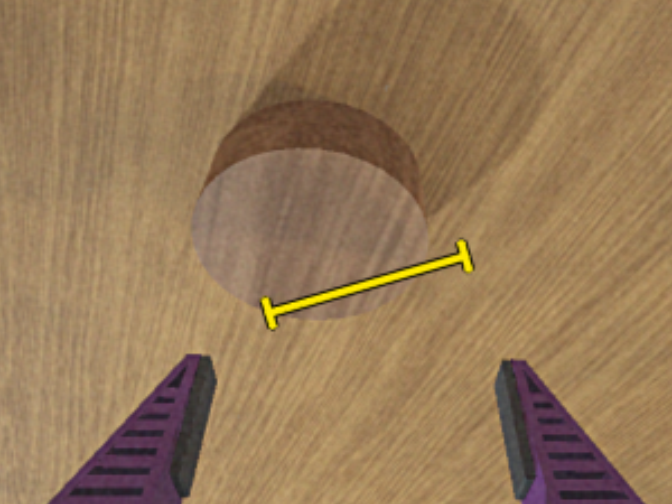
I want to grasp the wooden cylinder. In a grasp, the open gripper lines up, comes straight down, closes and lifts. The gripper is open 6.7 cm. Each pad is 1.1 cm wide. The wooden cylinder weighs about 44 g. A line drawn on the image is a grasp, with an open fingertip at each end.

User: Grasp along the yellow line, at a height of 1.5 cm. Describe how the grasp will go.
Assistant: It slips out as the fingers close.
